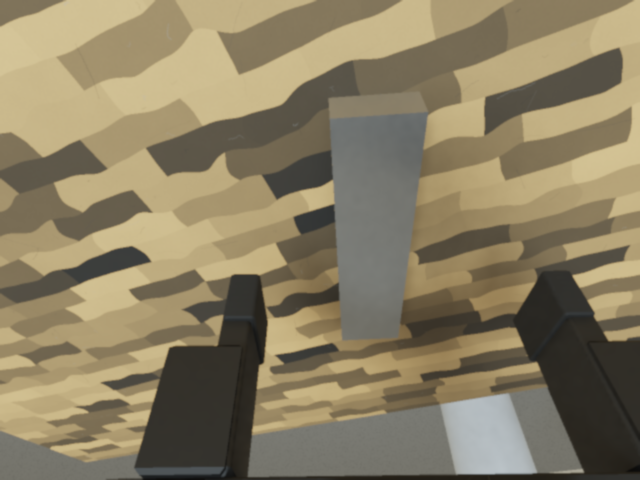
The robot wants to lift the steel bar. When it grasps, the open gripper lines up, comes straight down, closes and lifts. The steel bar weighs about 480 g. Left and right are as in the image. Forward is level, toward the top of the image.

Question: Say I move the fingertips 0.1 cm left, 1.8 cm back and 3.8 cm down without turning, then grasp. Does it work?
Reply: No.
